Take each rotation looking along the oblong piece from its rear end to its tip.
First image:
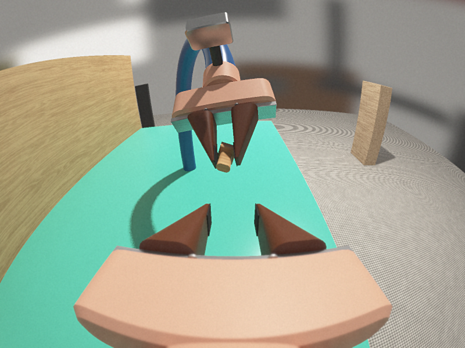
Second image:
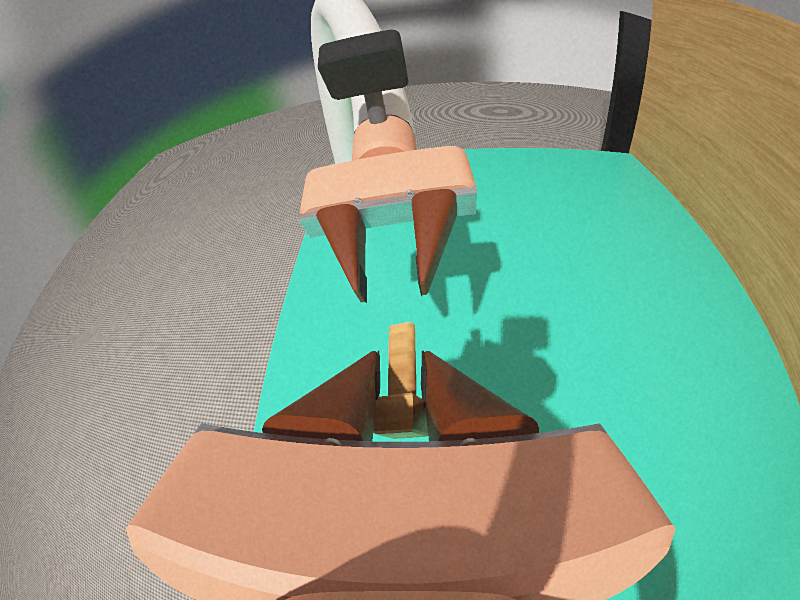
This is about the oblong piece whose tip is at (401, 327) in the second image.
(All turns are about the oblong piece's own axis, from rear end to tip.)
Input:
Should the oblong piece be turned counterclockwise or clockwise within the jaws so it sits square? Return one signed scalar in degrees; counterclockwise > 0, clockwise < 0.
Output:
-26

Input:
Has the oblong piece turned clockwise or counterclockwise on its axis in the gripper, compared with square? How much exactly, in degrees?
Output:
Counterclockwise, 26°
